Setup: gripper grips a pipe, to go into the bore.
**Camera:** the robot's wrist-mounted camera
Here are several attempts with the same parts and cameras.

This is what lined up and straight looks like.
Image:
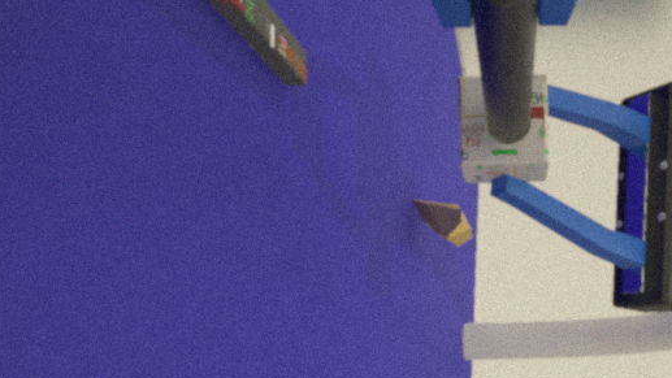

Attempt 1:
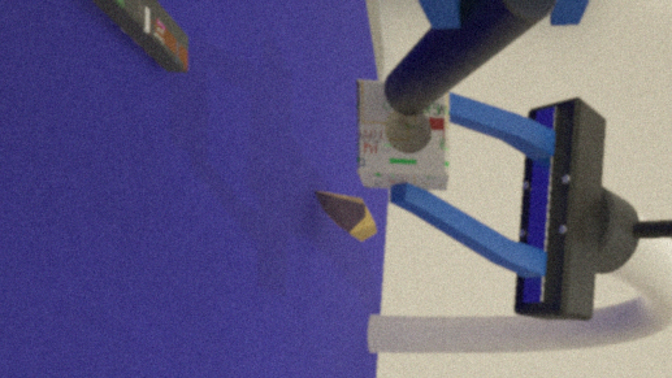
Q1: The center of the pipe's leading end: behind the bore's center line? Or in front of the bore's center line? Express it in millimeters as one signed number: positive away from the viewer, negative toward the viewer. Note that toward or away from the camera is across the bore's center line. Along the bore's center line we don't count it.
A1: 12.6
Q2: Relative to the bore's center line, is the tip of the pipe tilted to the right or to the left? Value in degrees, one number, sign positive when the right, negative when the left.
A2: -19.0
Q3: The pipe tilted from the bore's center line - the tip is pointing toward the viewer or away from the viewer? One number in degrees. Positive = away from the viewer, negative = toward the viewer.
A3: 5.2
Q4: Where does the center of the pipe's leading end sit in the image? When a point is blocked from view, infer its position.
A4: (406, 92)
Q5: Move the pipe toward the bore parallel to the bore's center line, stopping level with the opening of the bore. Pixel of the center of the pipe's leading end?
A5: (407, 102)

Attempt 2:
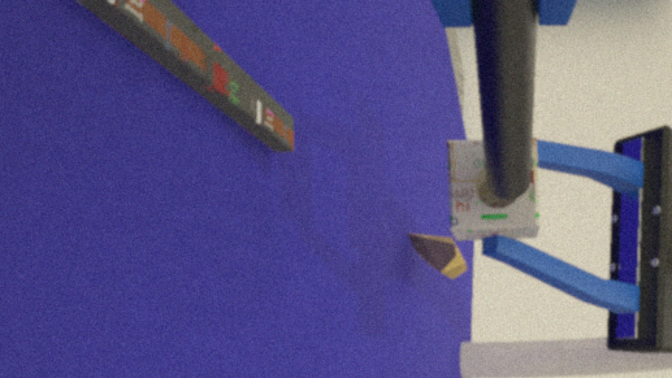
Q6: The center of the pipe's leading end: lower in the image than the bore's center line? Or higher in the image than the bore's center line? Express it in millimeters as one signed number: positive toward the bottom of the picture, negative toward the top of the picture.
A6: -0.5
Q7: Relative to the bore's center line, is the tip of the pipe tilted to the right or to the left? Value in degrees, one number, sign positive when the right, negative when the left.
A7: 0.2
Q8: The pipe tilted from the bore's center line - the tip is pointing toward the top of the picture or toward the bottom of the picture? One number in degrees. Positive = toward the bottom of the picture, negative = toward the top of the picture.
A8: 20.5
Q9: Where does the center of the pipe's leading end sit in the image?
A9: (508, 179)
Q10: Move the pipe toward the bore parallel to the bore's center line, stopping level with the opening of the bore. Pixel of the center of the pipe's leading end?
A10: (508, 184)

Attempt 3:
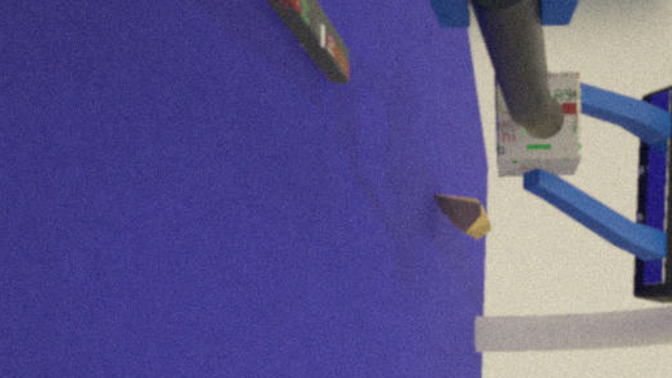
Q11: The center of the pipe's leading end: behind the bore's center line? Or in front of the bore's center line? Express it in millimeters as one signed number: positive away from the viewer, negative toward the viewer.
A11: -1.2
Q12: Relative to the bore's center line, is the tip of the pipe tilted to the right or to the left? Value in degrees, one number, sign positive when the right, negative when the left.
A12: 5.3
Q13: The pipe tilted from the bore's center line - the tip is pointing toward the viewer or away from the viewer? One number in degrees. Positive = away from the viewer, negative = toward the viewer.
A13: 3.7
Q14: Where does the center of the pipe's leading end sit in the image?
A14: (528, 104)
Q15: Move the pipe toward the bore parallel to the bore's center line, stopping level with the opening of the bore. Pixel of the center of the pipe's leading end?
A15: (527, 118)

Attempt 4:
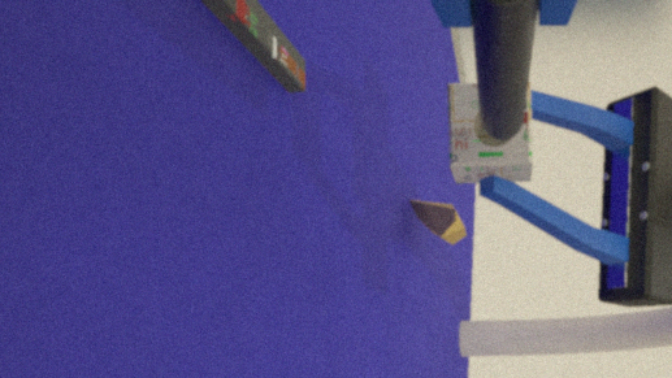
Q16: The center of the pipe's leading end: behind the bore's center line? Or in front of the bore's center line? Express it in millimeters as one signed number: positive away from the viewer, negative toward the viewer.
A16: -5.5
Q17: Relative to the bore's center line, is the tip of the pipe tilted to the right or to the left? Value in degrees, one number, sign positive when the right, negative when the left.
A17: -1.7
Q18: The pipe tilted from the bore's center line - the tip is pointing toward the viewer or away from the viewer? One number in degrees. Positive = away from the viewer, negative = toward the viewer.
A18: -0.1
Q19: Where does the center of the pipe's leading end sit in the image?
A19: (501, 117)
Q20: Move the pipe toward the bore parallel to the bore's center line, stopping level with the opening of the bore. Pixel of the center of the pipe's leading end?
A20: (502, 135)
